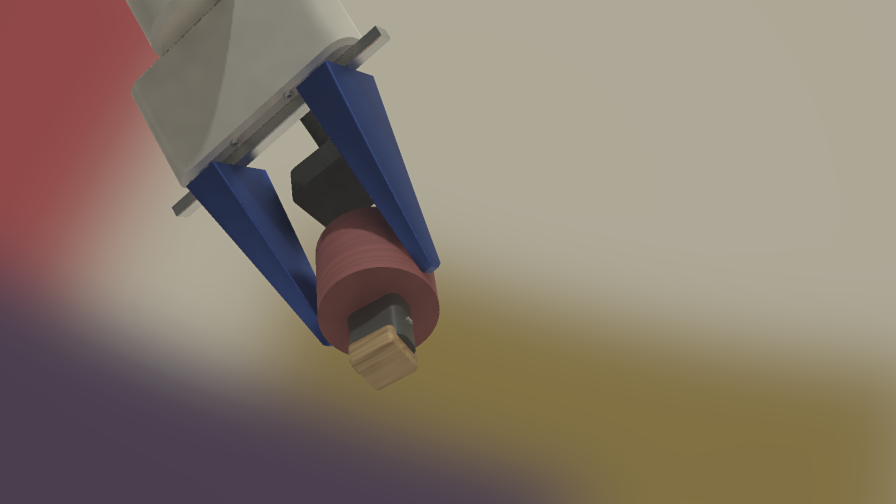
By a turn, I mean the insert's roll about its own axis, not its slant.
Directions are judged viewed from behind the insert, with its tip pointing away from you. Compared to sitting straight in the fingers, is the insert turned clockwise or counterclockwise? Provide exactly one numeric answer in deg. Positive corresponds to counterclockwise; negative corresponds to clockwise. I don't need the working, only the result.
11.1
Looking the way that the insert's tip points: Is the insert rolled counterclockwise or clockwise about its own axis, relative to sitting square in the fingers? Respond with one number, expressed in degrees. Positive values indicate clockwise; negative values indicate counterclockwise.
-11.1
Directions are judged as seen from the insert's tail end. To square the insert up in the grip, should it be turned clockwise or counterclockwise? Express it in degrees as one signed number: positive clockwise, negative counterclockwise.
11.1
